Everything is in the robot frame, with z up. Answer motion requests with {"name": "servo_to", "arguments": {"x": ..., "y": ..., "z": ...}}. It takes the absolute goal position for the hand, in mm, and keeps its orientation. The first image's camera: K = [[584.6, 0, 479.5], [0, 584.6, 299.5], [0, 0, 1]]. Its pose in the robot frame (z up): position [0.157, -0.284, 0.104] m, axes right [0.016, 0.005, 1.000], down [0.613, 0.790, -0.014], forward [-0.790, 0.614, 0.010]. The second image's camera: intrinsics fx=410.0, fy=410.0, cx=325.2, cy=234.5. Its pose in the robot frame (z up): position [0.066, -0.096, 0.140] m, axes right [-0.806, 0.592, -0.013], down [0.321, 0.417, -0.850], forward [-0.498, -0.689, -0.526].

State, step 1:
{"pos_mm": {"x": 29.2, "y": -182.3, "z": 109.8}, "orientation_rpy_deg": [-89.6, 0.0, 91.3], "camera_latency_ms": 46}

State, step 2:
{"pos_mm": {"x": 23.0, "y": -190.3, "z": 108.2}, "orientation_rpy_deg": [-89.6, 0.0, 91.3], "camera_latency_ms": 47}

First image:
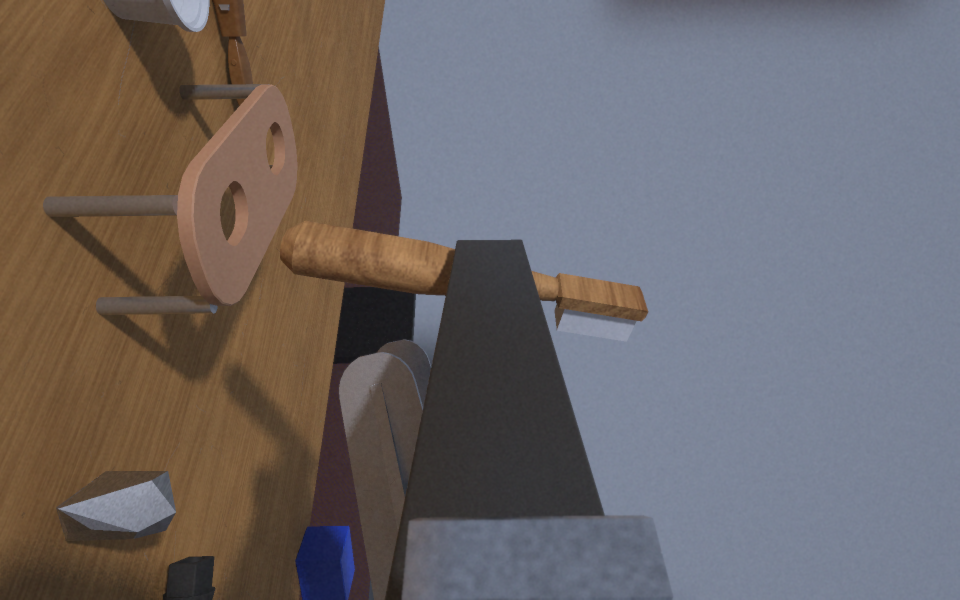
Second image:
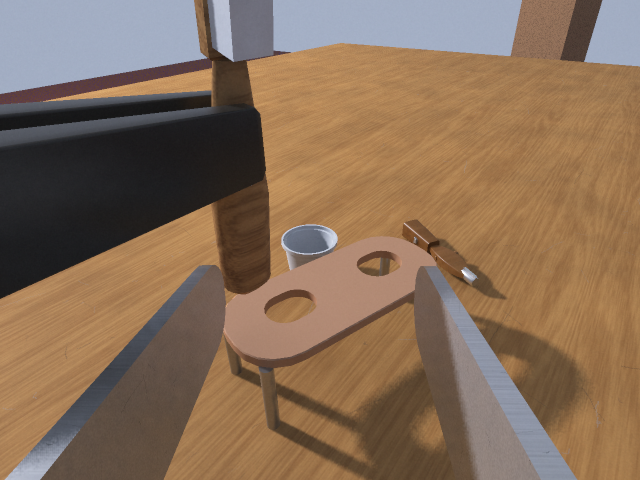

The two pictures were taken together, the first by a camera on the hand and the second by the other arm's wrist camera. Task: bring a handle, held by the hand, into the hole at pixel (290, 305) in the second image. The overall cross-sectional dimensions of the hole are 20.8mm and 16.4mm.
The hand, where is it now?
{"x": 23.0, "y": -190.3, "z": 108.2}
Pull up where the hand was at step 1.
{"x": 29.2, "y": -182.3, "z": 109.8}
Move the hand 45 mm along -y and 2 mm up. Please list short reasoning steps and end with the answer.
Now at {"x": 23.0, "y": -190.3, "z": 108.2}
Move by {"x": 0.0, "y": -45.0, "z": 2.0}
x: 23.0 + 0.0 = 23.0
y: -190.3 - 45.0 = -235.3
z: 108.2 + 2.0 = 110.2
=> {"name": "servo_to", "arguments": {"x": 23.0, "y": -235.3, "z": 110.2}}
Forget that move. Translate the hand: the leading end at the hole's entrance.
{"name": "servo_to", "arguments": {"x": 6.6, "y": -190.8, "z": 89.8}}
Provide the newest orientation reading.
[-89.6, 0.0, 91.3]
